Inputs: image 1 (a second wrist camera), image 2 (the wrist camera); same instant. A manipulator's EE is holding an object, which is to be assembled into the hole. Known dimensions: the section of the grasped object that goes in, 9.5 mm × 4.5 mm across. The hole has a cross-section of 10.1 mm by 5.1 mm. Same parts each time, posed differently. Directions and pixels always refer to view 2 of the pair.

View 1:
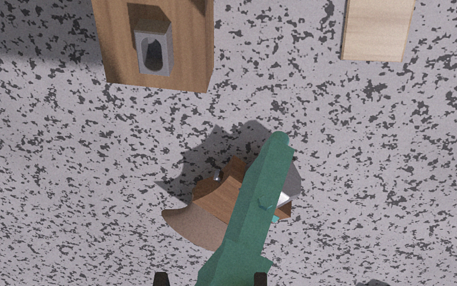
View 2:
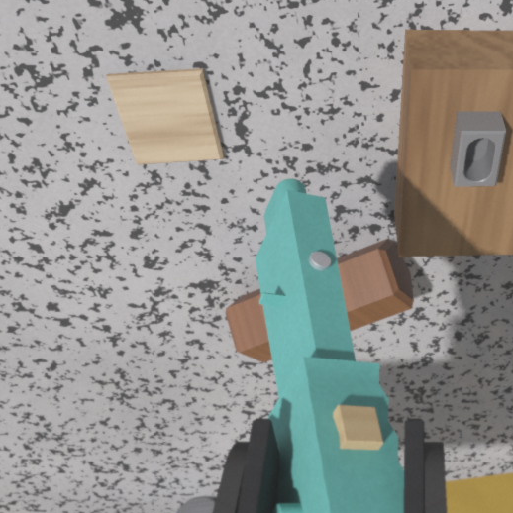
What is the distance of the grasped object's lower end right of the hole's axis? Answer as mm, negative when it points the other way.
-32.5
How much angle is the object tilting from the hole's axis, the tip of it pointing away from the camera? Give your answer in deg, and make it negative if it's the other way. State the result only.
-1
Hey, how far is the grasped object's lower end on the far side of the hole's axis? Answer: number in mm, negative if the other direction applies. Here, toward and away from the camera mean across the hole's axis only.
-12.2
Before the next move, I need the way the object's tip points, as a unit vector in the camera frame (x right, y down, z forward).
[-0.24, -0.69, 0.69]
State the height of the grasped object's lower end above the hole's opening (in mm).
19.0 mm

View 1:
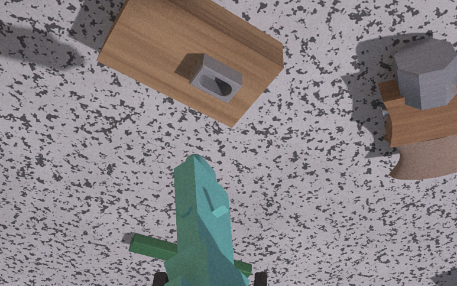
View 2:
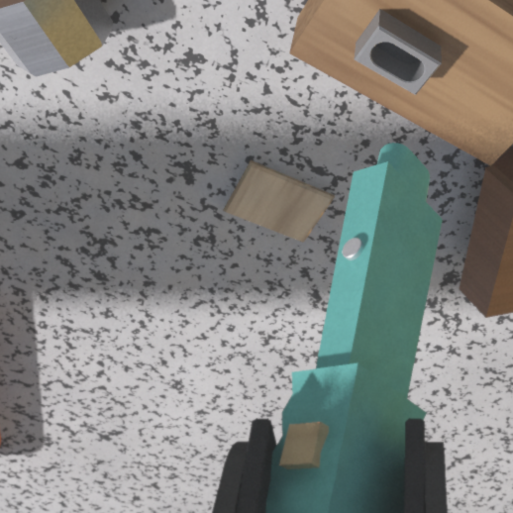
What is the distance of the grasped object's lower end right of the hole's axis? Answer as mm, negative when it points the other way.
1.6
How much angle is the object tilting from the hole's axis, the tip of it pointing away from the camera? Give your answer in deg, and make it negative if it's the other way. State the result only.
-12
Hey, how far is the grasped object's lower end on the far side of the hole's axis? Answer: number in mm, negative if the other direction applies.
-2.4
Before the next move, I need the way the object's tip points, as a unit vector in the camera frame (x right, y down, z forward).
[0.14, -0.82, 0.55]
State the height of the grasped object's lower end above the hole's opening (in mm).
30.2 mm
